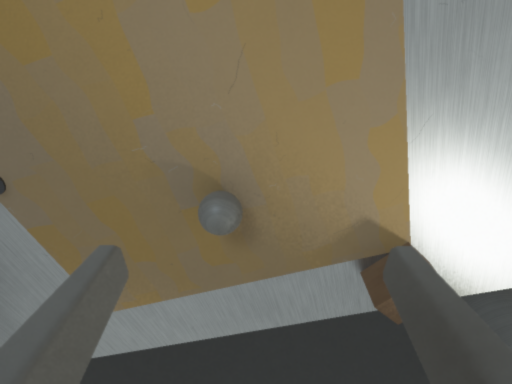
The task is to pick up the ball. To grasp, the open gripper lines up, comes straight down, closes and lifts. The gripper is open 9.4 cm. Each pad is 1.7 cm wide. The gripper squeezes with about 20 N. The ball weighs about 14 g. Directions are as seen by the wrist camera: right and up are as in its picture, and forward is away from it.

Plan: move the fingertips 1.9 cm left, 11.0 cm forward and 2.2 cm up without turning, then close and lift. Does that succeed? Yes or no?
No

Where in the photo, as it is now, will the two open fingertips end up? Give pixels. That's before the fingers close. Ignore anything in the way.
(169, 195) and (293, 196)

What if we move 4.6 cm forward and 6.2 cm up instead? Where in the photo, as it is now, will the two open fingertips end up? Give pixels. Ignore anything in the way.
(165, 120) and (344, 120)

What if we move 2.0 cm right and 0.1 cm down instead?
(179, 264) and (441, 265)
